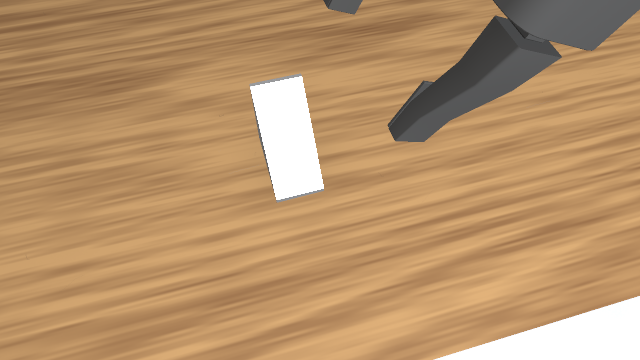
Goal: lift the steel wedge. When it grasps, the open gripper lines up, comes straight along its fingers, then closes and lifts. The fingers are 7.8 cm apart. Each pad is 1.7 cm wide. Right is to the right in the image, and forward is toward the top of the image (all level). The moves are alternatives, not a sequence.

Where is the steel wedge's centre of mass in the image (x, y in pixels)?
(286, 137)

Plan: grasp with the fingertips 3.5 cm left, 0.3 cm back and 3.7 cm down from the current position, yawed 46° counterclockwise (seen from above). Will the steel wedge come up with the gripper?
No.

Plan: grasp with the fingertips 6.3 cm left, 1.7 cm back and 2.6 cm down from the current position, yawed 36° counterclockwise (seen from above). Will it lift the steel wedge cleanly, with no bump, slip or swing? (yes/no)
no
